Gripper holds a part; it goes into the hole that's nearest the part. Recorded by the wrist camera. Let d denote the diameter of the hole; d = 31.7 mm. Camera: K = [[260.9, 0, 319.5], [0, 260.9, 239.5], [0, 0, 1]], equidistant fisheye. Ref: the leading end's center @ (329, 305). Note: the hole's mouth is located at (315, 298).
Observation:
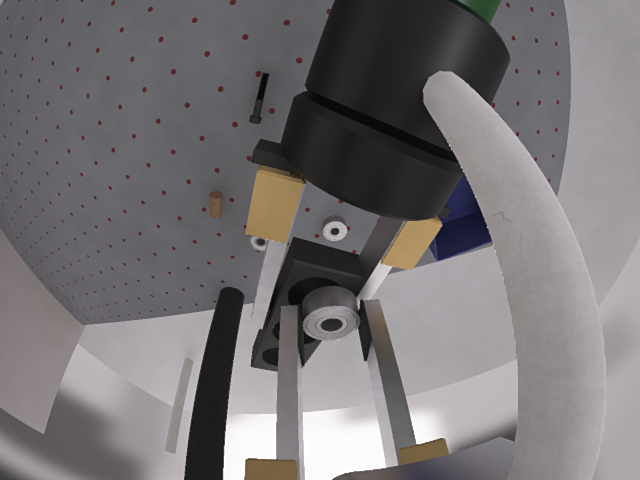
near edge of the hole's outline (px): (313, 278)
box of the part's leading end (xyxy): [301, 286, 356, 321]
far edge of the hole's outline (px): (317, 315)
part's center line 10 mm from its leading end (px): (331, 319)
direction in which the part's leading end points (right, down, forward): [-0.06, -0.57, 0.82]
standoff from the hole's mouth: 3 mm
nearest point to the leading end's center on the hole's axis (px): (316, 302)
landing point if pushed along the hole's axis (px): (329, 300)
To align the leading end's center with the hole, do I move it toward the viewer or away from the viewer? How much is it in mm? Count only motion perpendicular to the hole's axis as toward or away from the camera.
toward, 3 mm
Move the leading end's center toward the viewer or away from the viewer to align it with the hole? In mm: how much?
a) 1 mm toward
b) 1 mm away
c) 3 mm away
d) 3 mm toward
d
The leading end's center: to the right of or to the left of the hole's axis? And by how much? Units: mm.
right, 7 mm
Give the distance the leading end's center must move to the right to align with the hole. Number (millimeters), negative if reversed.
-7
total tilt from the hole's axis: 0°
